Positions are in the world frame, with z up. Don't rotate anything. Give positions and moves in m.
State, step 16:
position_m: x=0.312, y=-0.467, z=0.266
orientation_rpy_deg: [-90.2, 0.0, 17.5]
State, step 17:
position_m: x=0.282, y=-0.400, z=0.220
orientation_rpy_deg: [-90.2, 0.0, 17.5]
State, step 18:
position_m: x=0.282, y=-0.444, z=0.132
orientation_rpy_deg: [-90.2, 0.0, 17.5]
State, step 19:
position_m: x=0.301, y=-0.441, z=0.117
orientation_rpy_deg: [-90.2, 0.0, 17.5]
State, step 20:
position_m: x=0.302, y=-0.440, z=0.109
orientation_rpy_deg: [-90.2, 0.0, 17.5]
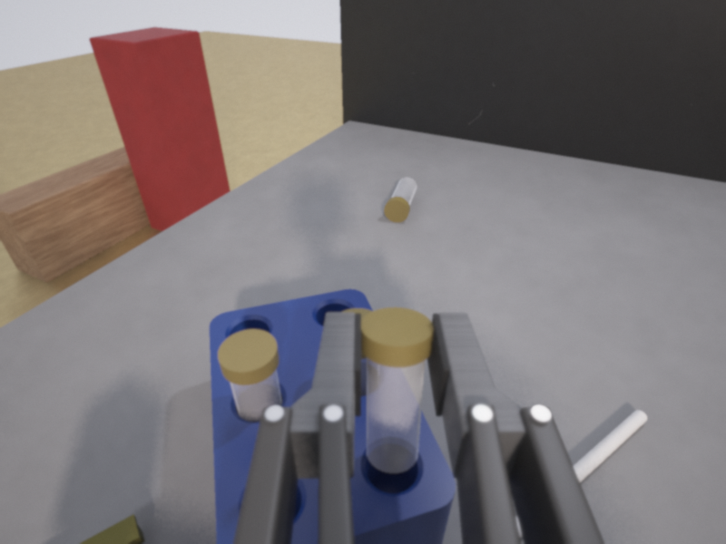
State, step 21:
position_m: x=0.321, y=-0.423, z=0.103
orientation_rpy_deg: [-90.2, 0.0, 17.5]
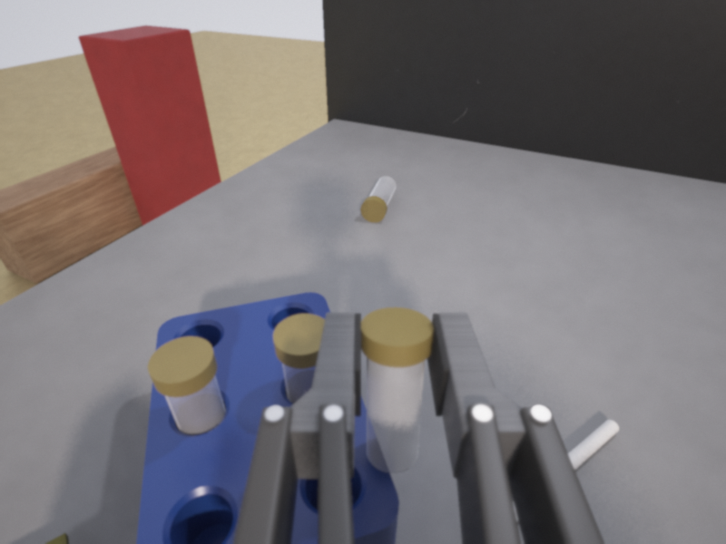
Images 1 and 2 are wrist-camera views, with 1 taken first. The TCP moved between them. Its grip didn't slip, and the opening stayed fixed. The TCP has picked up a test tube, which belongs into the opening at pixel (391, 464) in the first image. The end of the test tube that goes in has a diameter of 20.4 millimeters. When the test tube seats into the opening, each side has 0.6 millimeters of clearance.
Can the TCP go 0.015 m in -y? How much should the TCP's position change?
x=0.000, y=-0.015, z=0.000

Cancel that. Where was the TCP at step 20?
x=0.302, y=-0.440, z=0.109

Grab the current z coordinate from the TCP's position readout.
0.103
